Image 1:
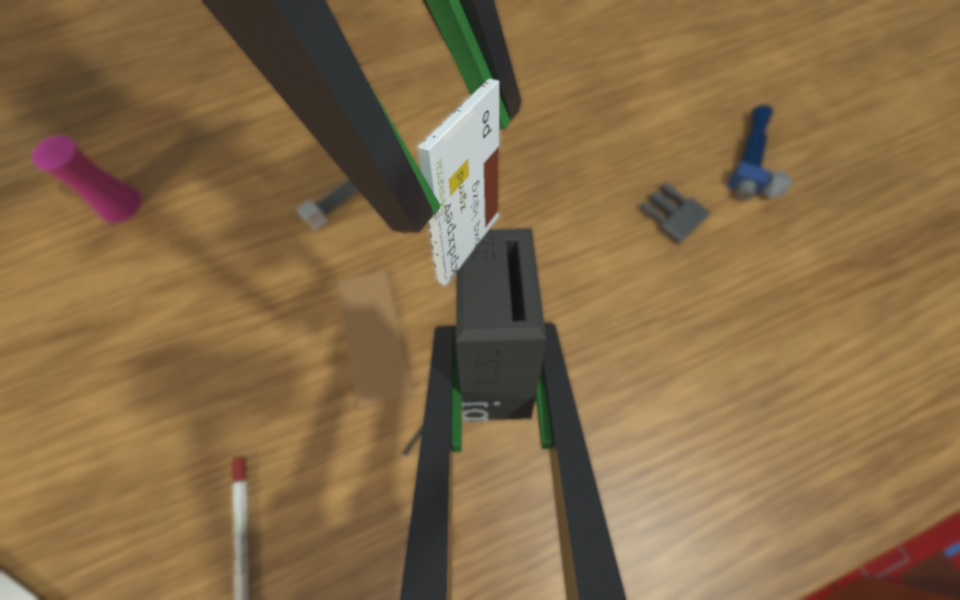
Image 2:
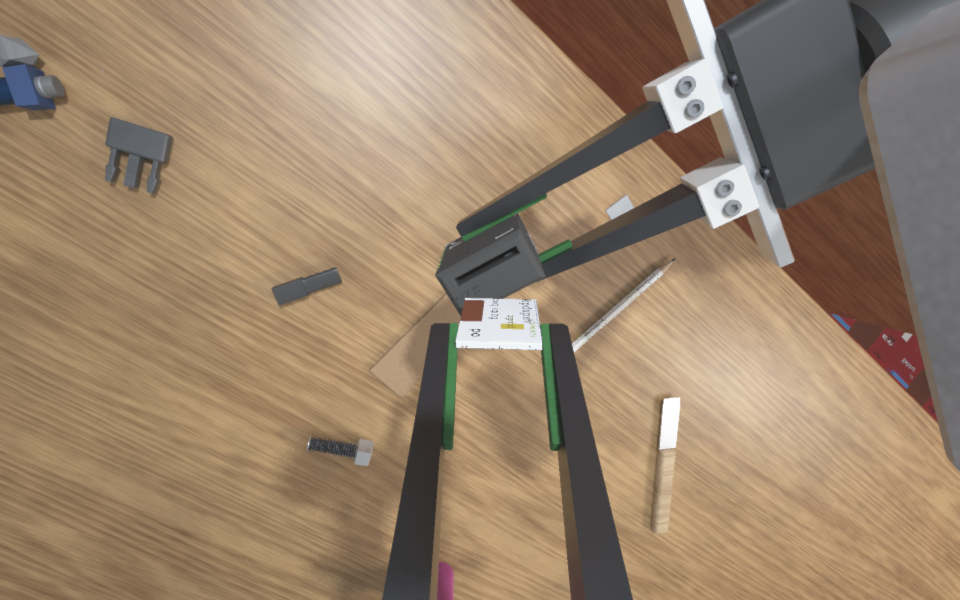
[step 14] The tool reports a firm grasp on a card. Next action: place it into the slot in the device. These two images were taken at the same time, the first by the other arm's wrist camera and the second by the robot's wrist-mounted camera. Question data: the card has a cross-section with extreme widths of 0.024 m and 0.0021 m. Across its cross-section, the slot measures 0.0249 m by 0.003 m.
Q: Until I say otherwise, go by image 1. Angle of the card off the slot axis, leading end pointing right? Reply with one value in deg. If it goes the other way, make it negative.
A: 1
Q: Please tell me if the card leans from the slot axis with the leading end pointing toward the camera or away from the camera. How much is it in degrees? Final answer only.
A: 2° toward
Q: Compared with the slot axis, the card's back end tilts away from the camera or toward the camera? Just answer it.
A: Away
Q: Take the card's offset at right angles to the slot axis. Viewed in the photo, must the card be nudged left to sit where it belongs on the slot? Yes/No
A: No
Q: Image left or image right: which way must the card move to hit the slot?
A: Image right
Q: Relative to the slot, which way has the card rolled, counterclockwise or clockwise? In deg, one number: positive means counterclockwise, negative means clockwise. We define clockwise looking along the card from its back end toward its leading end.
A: -30
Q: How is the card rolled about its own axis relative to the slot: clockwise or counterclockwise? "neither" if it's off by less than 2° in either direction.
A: Clockwise
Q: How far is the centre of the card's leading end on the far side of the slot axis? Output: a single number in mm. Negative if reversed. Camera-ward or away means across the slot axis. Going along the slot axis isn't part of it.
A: -0.3
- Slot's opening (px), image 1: [515, 276]
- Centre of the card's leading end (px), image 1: [469, 248]
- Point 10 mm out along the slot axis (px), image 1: [517, 247]
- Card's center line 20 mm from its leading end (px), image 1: [464, 171]
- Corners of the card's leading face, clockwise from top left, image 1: [490, 214], [498, 216], [445, 286], [437, 282]
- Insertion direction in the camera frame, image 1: [0.01, 0.59, 0.81]
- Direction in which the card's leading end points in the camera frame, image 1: [0.03, 0.63, 0.78]
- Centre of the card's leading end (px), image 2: [500, 301]
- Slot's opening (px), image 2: [486, 266]
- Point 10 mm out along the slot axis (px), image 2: [486, 275]
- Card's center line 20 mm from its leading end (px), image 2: [499, 327]
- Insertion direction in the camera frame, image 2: [0.02, -0.37, 0.93]
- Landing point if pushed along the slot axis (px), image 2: [500, 291]
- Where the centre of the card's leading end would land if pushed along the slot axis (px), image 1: [470, 277]
